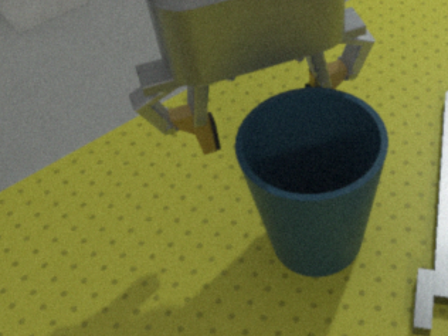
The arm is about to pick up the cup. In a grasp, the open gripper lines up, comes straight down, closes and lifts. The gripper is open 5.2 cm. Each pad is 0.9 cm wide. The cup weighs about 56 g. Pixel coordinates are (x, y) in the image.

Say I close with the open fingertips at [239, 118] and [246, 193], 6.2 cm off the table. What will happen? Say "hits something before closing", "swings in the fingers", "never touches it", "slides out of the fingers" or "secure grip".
hits something before closing
